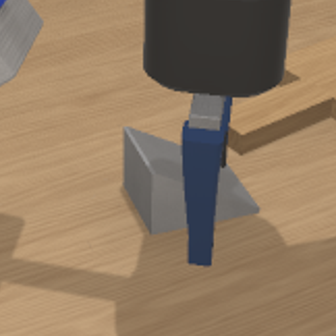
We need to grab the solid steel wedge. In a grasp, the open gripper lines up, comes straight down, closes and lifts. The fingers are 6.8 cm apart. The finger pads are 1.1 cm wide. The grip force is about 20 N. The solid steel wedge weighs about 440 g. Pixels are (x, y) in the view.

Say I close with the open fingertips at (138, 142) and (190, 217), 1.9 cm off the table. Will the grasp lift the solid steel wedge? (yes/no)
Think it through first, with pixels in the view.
Way in: clear.
The fingers overlap it by 1.6 cm from their tips.
Width at the pads: 4.4 cm
Once gripped, the pads press on it head-on.
Weight: about 440 g
Center of mass: (175, 181), 0.9 cm horizontally from the middle of where it's gripped
The pads can hold that.
Answer: yes
